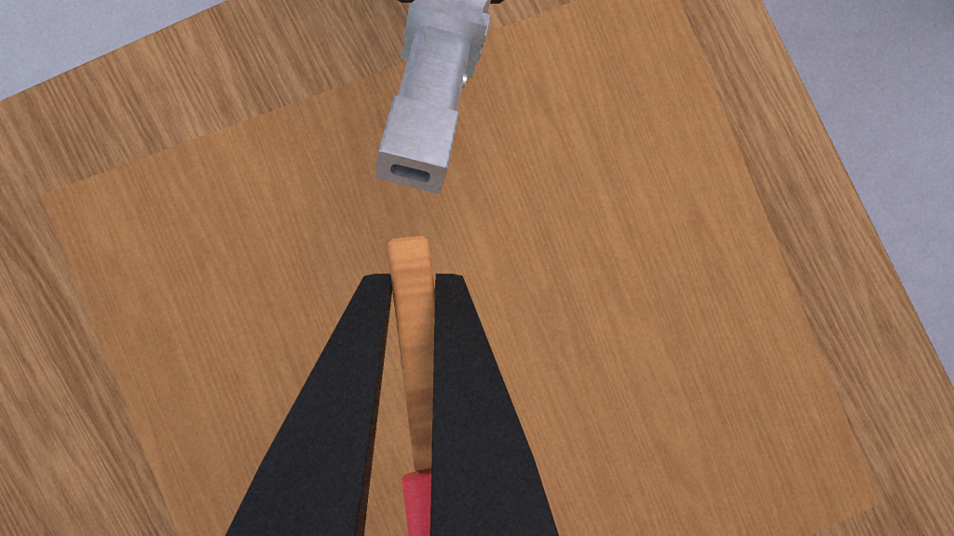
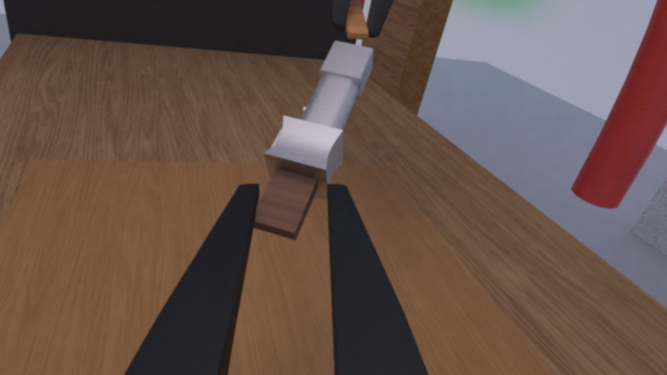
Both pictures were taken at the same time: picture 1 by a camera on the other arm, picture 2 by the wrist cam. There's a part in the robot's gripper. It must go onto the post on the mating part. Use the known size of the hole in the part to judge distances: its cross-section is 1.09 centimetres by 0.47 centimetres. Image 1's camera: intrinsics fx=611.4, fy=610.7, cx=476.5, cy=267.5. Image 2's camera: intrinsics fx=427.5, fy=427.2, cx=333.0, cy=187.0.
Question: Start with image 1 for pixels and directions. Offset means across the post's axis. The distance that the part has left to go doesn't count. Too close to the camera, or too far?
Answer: Too far.
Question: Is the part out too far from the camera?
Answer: Yes
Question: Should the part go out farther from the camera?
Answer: No
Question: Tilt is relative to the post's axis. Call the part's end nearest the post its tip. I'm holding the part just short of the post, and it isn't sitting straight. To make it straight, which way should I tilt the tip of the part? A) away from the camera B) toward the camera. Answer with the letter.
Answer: A
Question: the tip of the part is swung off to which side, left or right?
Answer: left
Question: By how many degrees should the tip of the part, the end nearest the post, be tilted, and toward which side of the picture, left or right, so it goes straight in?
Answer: 17° to the right
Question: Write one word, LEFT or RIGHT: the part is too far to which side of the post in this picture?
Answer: RIGHT
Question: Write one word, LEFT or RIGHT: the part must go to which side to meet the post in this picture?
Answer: LEFT
